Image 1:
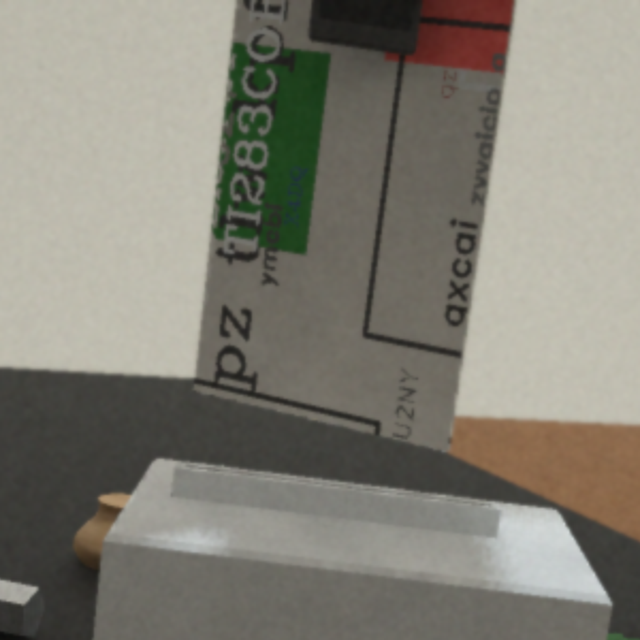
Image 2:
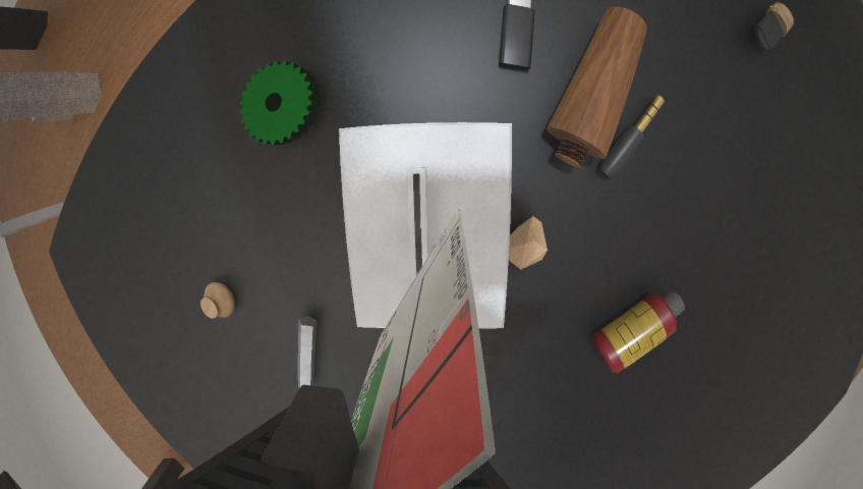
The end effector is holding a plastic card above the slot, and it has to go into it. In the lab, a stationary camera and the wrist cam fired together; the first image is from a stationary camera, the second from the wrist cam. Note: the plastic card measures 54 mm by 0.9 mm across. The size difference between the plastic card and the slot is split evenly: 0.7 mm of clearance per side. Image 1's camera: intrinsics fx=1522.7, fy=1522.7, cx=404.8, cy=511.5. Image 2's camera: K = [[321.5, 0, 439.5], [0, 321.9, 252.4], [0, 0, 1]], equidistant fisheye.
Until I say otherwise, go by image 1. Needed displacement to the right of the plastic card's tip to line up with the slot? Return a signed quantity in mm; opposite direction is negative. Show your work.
Tip at (315, 420), slot at (339, 485)
Gap along the axis ≈ 11.3 mm
Pushed straight in, it lands at (308, 481)
Its miss has a component of 31.4 px to the left
Scale that way ≈ 5.54 px/mm
Offset = 31.4 / 5.54 = 5.7 mm
Answer: +5.7
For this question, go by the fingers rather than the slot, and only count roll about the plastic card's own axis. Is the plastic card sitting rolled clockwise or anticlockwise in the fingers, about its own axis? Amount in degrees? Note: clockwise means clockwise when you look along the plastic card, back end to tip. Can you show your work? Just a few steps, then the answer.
Across its tip, its midline runs from (200, 392) to (441, 450)
Square in the fingers, that would run from (172, 401) to (457, 438)
So it's rolled about 31° clockwise
Answer: 31 deg clockwise
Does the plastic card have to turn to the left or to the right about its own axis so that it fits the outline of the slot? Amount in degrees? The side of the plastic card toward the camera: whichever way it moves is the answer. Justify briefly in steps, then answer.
Across its tip, its midline runs from (200, 392) to (441, 450)
Matched to the slot, that would run from (172, 401) to (457, 438)
So it's rolled about 31° to the left
Answer: 31 deg right
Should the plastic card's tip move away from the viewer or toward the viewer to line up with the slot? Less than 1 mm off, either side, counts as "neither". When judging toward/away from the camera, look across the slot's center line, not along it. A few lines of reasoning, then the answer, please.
Image 1: tip at (315, 420), slot at (339, 485)
Image 2: tip at (416, 277), slot at (418, 251)
Let g be the gap along the axis, d the offset away from image 1's camera, and s the offset to the right in image 1
s ≈ -5.7 mm
In image 1 it looks 11.0 mm out along the axis: 0.98 g + 0.21 d = 11.0
In image 2 it looks 2.0 mm across the axis (right is positive): -0.95 d - 0.3 s = 2.0
Solving: g = 11.3 mm, d = -0.3 mm
Answer: neither
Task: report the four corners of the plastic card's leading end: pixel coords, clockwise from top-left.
(199, 392), (202, 392), (442, 449), (440, 450)
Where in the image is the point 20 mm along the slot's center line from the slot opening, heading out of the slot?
(353, 376)
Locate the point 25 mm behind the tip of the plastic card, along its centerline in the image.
(333, 280)
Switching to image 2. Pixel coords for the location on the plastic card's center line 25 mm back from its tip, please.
(407, 313)
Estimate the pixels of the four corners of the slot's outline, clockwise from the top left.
(412, 174), (419, 174), (424, 317), (418, 317)
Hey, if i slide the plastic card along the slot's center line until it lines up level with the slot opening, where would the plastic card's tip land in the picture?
(419, 265)
